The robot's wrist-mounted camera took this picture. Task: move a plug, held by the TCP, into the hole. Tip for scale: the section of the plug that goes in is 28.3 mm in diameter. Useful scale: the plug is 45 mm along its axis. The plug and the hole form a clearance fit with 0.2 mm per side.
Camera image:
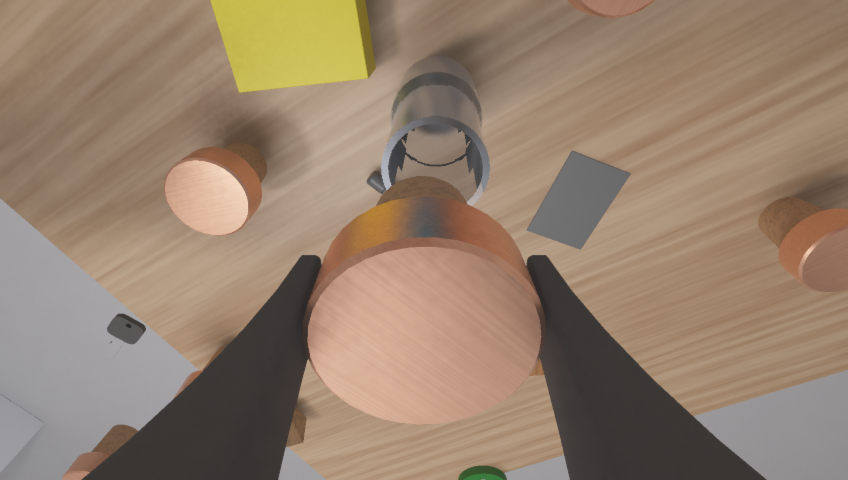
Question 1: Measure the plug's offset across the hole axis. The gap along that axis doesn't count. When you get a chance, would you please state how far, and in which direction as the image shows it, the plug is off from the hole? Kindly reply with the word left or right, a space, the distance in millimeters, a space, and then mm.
left 3 mm
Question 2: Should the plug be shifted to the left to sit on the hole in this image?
No
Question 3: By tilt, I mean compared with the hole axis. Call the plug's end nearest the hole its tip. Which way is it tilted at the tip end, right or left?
left
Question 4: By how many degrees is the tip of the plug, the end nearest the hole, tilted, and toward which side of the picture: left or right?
2.4° to the left
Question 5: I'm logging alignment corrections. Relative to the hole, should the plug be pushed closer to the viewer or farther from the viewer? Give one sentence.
It should be pushed closer to the viewer.
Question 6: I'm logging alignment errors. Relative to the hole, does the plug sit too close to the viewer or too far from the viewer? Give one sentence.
It sits too far from the viewer.
